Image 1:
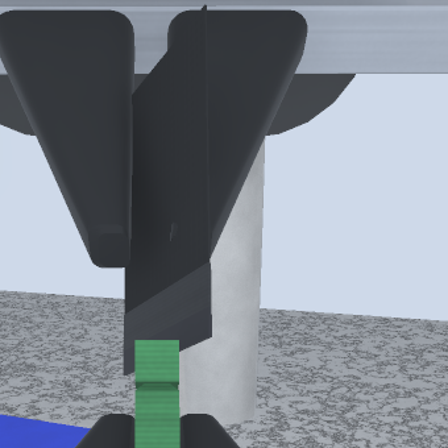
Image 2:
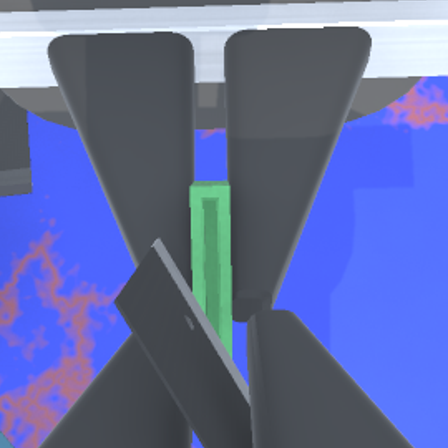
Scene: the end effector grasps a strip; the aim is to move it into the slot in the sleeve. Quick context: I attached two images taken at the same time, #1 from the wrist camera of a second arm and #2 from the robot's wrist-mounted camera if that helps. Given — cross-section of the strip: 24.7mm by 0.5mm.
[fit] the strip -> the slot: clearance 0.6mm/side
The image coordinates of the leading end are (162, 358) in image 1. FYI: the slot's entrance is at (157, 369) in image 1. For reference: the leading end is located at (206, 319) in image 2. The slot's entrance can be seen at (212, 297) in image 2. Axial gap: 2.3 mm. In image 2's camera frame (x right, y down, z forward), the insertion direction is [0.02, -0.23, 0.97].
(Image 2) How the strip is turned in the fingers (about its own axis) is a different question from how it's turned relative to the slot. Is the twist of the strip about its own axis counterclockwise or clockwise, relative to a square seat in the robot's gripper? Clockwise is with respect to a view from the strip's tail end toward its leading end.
Counterclockwise

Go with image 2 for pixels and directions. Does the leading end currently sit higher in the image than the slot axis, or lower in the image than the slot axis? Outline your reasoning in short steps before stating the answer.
Leading end at (206, 319), slot at (212, 297)
Gap along the axis ≈ 2.3 mm
Pushed straight in, it lands at (206, 316)
Its miss has a component of 18.5 px down in the image
Scale that way ≈ 7.32 px/mm
Offset = 18.5 / 7.32 = 2.5 mm
=> Lower

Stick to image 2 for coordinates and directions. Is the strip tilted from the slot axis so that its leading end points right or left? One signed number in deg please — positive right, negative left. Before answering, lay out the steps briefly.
Leading end at (206, 319)
30 mm back along its center line: (202, 378)
If it were straight, that would be at (202, 378)
The difference has a component of 0.0 px left
At about 10.24 px/mm, that's 0.0 / 10.24 = 0.0 mm
Its tail end leans asin(0.0 / 30) = 0° that way
=> 0

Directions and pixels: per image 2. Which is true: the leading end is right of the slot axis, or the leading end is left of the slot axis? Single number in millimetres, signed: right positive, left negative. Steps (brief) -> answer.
Leading end at (206, 319), slot at (212, 297)
Gap along the axis ≈ 2.3 mm
Pushed straight in, it lands at (206, 316)
Its miss has a component of 5.8 px left
Scale that way ≈ 7.43 px/mm
Offset = 5.8 / 7.43 = 0.8 mm
=> -0.8

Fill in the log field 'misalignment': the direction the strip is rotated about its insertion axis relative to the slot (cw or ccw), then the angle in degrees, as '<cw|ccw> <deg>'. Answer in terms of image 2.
ccw 29

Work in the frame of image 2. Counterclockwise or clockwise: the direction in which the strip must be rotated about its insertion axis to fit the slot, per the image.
clockwise
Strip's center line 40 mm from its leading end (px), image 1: (161, 103)
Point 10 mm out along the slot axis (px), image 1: (156, 301)
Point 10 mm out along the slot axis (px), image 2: (211, 311)
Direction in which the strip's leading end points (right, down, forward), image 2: [0.02, -0.23, 0.97]
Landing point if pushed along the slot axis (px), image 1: (162, 373)

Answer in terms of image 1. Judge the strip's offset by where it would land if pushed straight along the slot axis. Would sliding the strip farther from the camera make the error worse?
Yes

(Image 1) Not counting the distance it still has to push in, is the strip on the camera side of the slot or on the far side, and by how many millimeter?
On the far side, 2.5 mm.
